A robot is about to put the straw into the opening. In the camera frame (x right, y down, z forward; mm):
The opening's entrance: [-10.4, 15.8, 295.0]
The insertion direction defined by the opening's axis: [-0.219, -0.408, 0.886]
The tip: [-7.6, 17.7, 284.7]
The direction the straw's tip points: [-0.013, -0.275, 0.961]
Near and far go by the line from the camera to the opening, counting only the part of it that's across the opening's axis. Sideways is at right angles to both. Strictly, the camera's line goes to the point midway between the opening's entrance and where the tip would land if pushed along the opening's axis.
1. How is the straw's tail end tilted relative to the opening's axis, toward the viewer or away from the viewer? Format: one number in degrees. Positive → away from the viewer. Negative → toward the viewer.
-12

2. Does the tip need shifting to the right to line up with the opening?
No

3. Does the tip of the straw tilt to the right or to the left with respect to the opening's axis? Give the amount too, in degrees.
Right, 8 deg

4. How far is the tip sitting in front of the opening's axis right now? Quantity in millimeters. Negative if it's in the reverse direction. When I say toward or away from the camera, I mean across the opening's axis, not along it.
2.3
